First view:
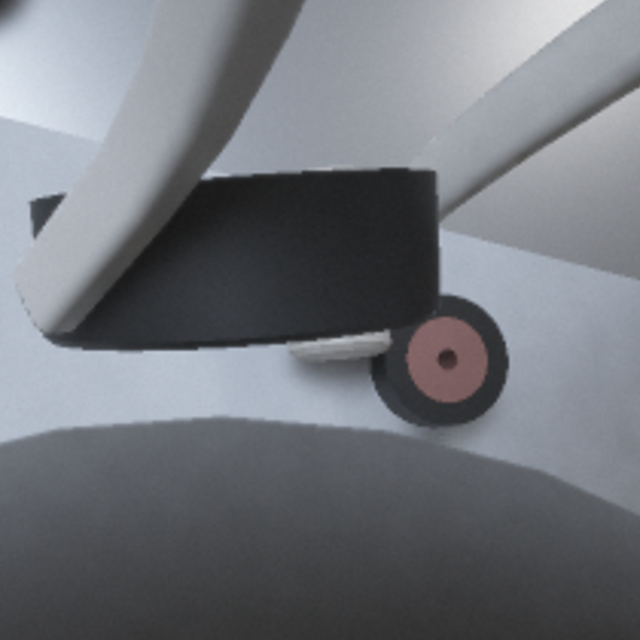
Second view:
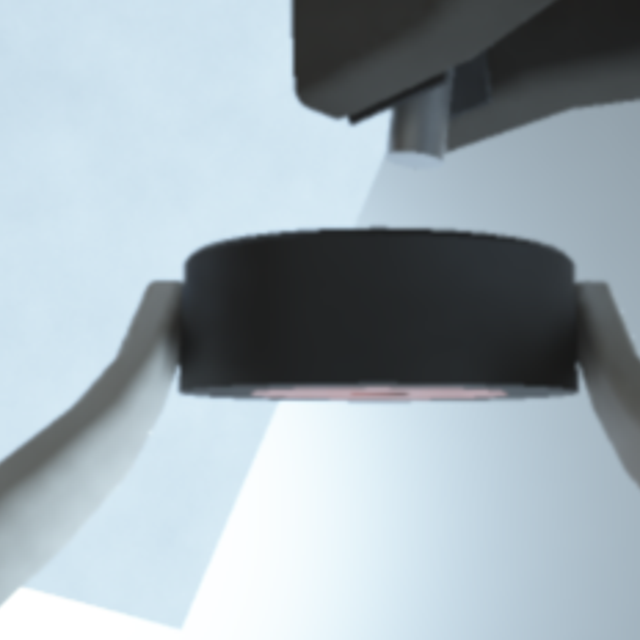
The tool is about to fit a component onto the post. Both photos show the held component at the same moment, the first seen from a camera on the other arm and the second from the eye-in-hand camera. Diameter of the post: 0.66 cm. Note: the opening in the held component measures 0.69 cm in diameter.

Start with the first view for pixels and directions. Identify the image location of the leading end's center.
(240, 325)

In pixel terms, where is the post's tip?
(223, 435)

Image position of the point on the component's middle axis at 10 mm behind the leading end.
(234, 231)

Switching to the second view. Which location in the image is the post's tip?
(414, 160)

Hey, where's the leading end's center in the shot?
(380, 261)

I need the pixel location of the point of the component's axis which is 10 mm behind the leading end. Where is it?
(379, 353)

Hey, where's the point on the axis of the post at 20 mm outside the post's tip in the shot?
(393, 339)

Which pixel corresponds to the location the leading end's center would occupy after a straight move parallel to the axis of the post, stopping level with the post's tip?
(392, 158)

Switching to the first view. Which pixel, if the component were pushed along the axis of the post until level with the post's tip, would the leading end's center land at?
(238, 433)

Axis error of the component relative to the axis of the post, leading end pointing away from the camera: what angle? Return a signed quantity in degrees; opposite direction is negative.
4

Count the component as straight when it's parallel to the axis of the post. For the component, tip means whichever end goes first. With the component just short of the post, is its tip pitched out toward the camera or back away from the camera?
Back away from the camera

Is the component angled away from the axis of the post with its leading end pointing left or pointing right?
right

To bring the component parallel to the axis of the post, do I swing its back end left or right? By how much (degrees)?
5 degrees right

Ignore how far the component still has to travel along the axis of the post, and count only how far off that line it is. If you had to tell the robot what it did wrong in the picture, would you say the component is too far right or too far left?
I'd say it's too far right.
